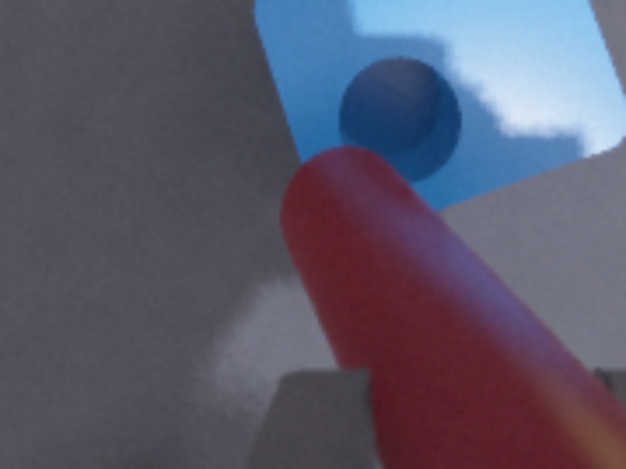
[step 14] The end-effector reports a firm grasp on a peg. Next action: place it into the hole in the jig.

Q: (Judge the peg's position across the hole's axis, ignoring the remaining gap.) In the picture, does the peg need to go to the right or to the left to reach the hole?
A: It needs to go to the right.

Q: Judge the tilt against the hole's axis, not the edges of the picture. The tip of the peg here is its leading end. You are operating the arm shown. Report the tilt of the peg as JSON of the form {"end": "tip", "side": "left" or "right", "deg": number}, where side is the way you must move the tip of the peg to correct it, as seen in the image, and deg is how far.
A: {"end": "tip", "side": "right", "deg": 9.5}

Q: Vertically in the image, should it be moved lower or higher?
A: Higher

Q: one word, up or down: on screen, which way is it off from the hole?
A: down
